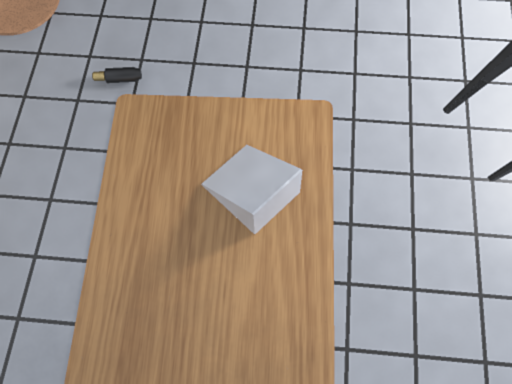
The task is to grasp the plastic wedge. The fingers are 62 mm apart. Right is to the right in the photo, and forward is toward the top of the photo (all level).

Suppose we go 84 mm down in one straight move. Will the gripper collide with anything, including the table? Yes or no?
No
